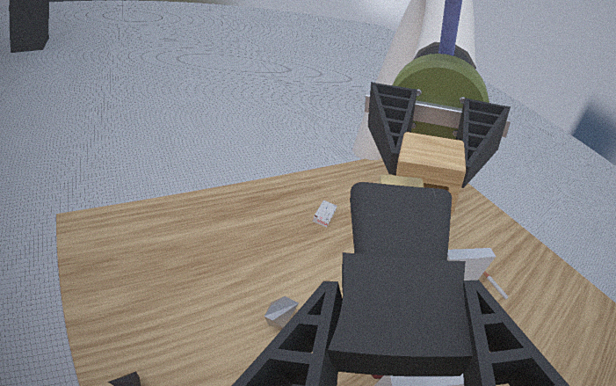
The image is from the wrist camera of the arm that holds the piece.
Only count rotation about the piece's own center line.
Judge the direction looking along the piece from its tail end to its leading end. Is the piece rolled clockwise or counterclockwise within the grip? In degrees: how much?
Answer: 8 deg clockwise
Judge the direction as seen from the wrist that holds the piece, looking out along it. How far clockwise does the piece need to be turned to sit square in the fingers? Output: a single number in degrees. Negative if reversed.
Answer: -8
